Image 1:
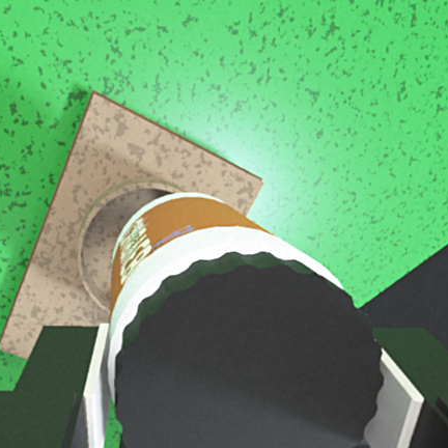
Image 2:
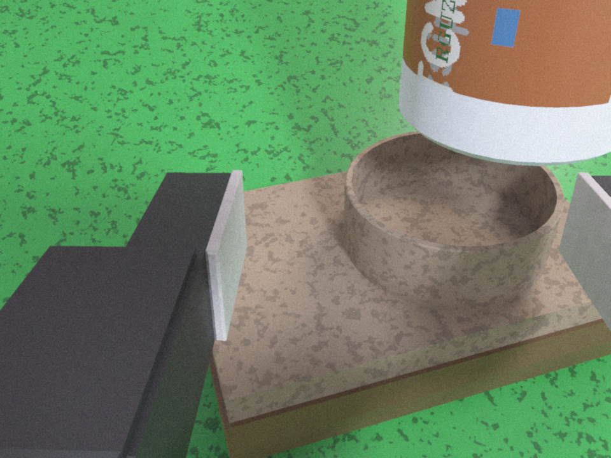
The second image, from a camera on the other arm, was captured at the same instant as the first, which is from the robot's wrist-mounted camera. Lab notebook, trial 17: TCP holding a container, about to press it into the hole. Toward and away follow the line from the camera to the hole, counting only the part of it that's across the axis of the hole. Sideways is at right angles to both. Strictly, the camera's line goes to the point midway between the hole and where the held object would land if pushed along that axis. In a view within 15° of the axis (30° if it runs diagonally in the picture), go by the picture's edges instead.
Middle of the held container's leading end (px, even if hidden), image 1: (184, 268)
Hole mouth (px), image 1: (147, 258)
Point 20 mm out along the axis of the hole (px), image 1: (151, 270)
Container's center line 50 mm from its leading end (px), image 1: (202, 306)
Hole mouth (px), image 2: (451, 181)
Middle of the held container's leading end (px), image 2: (509, 114)
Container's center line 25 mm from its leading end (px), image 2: (529, 15)
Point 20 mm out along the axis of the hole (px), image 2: (461, 121)
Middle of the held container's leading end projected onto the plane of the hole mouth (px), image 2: (492, 195)
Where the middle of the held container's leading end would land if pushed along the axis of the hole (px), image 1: (175, 252)
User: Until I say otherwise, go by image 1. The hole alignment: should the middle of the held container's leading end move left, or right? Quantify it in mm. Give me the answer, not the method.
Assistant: Left, 12.3 mm
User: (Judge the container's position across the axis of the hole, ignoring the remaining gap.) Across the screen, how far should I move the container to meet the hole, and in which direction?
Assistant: 12.3 mm to the left
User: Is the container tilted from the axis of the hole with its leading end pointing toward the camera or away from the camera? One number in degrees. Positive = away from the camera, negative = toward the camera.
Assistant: 3
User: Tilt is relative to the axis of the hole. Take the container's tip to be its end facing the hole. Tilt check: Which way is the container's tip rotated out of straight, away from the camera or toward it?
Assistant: The tip is rotated 3° away from the camera.
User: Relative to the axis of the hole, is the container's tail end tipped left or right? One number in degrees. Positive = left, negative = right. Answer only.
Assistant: 1
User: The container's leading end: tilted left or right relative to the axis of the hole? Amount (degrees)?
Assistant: Right, 1 deg
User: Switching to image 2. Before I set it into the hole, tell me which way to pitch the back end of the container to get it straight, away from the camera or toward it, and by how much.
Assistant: Toward the camera by 3°
